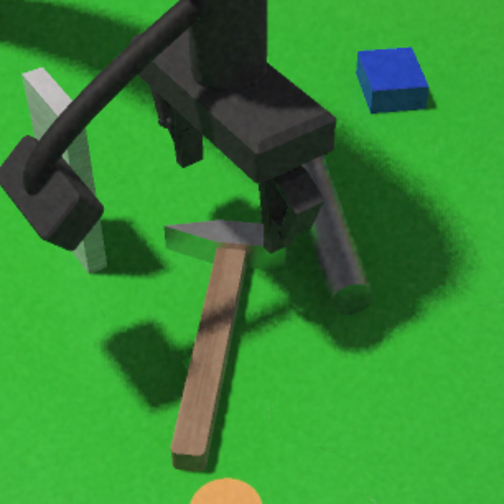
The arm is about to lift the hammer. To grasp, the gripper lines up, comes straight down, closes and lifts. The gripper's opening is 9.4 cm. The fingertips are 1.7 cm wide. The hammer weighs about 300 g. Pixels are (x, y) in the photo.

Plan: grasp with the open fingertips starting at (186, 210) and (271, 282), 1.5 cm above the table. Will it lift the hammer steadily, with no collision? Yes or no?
Yes
